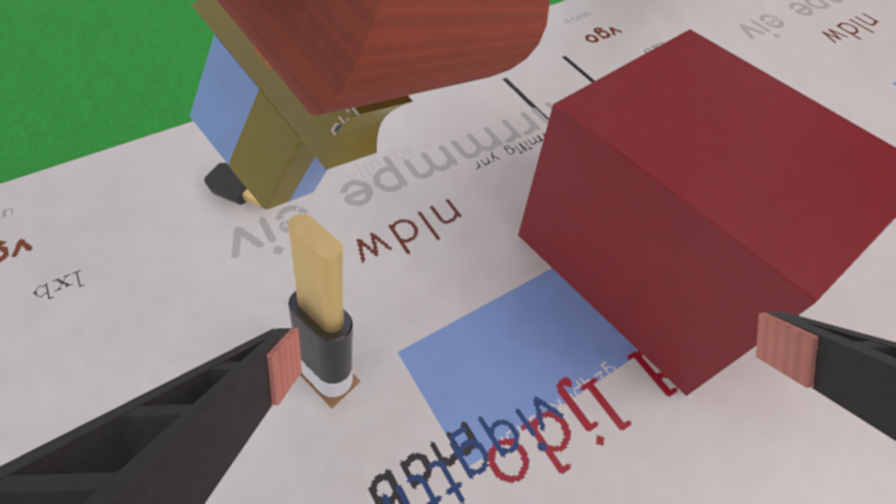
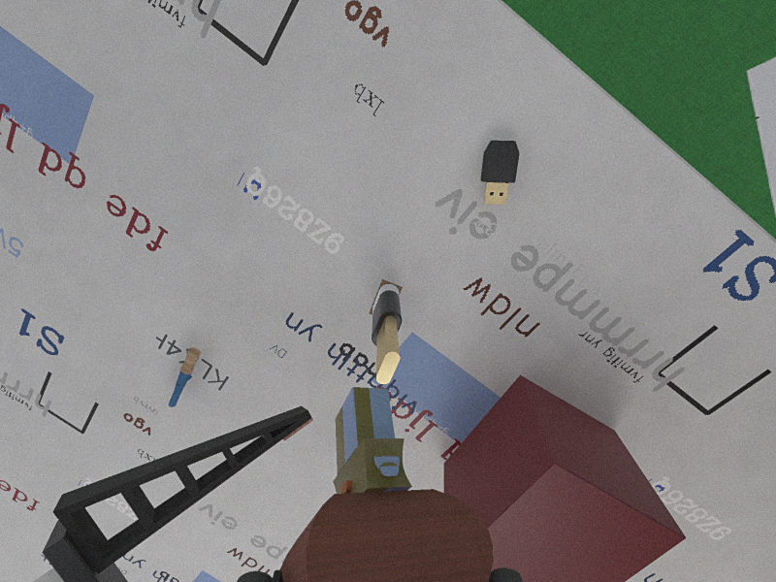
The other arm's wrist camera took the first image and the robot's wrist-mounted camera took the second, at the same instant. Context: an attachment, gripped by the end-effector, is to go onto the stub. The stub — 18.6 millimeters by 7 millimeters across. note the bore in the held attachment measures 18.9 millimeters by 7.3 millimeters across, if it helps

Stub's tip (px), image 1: (315, 235)
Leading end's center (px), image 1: (254, 155)
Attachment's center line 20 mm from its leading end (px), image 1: (286, 83)
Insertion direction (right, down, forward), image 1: [-0.15, 0.65, 0.74]
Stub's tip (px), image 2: (387, 368)
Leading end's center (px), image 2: (360, 404)
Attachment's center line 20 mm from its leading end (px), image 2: (365, 460)
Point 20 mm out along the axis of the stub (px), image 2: (388, 396)
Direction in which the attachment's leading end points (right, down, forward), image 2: [-0.13, -0.72, 0.68]
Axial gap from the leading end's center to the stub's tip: 31.6 mm
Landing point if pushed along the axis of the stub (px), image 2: (364, 357)
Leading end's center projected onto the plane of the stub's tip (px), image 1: (271, 253)
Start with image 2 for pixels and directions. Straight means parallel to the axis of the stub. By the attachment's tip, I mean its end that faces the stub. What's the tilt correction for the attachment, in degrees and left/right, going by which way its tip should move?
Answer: 7° right
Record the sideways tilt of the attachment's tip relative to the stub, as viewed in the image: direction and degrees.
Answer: Left, 7°
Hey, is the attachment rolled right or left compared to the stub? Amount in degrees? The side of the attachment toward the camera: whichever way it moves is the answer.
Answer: 2 degrees left
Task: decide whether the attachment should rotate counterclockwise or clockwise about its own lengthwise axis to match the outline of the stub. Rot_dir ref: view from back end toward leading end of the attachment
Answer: Clockwise
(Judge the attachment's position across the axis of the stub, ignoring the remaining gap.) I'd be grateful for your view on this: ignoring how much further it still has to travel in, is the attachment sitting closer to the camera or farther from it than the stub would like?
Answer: closer
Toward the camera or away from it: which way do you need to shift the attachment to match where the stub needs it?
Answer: Away
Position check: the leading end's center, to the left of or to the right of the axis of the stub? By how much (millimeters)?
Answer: 11.0 mm left
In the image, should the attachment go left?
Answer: No
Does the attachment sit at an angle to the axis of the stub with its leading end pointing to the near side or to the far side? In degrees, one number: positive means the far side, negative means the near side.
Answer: -24
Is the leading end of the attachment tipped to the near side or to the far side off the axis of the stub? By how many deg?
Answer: 24 degrees to the near side
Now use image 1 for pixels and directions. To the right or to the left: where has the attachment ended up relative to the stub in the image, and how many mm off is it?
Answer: To the left, 11.4 mm
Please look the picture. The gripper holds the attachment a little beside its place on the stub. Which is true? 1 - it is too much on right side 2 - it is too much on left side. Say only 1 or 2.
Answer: 2
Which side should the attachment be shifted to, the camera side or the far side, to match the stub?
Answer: The far side, 4.9 mm.
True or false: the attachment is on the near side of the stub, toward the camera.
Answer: True
